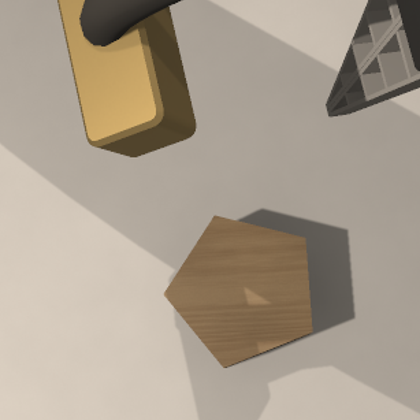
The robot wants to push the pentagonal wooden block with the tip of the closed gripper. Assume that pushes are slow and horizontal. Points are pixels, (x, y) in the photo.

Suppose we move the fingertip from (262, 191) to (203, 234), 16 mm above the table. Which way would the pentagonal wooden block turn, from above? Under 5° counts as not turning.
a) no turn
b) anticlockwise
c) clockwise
b
